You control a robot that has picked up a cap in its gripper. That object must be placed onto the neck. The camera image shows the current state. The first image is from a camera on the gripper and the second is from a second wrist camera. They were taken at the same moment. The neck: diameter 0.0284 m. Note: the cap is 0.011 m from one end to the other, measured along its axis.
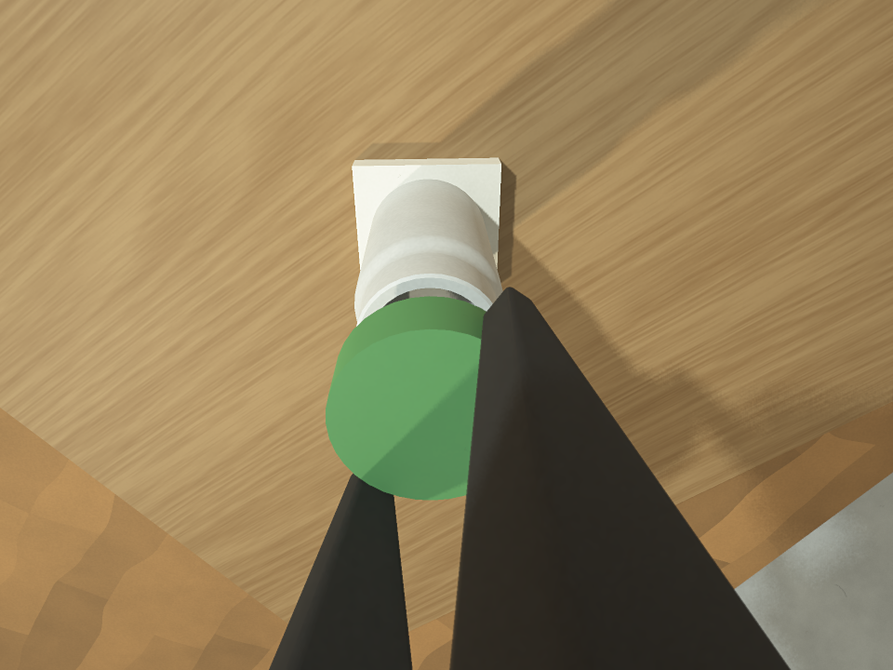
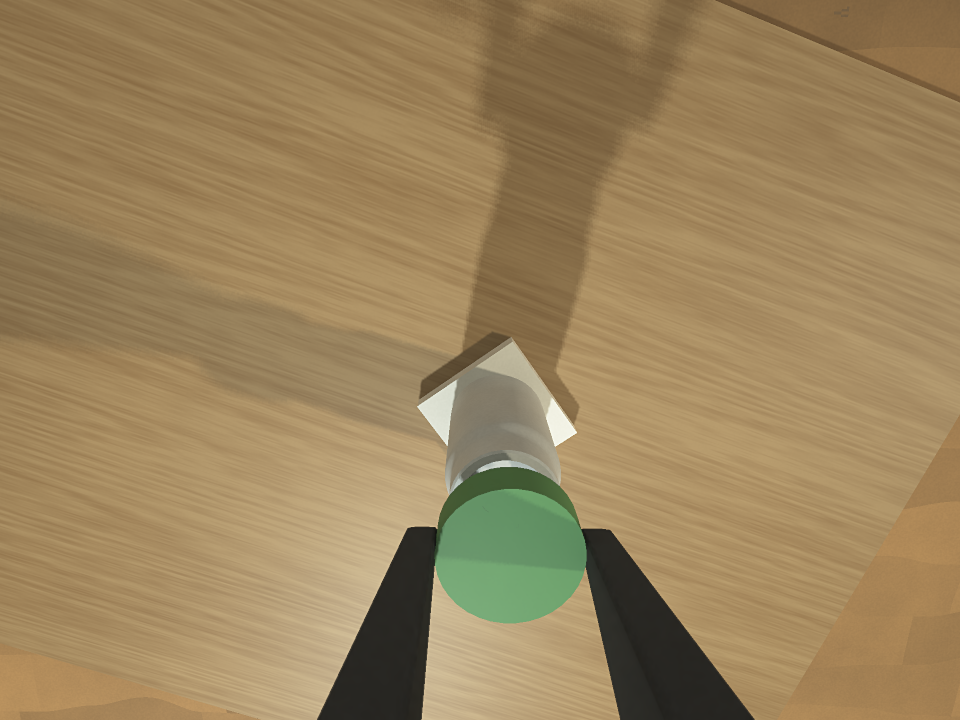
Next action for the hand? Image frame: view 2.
It's lined up and straight, so guide it straight on.
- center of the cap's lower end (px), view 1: (430, 381)
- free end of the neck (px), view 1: (429, 344)
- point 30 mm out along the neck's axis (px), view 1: (431, 446)
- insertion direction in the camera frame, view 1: [-0.02, -0.49, 0.87]
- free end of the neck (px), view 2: (505, 503)
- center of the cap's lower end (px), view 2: (507, 530)
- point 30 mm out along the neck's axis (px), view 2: (512, 573)
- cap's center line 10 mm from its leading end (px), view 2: (510, 555)
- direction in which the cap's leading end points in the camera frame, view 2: [0.01, -0.26, 0.96]
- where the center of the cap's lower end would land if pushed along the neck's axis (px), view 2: (505, 503)
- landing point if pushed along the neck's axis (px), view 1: (430, 343)
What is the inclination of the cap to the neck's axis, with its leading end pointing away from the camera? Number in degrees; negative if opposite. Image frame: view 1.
0
